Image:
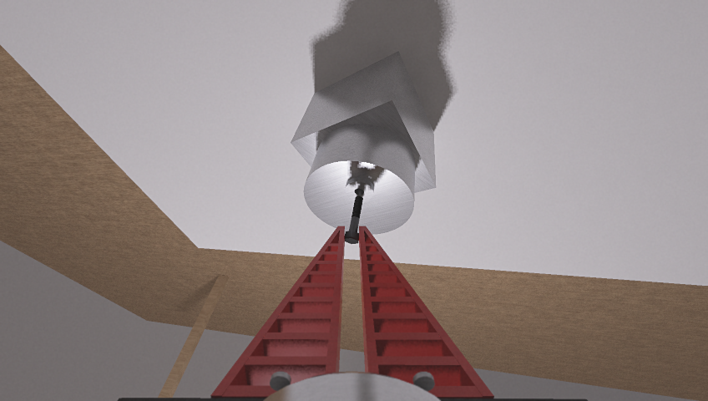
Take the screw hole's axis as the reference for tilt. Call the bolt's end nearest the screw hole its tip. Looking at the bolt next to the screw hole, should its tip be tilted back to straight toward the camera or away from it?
Its tip should be tilted back away from the camera.

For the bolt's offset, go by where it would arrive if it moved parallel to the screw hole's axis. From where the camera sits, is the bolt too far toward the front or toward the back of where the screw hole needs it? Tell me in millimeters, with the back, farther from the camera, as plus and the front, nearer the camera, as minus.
+4.3 mm

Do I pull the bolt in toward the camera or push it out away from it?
Pull it in toward the camera, 4.3 mm.
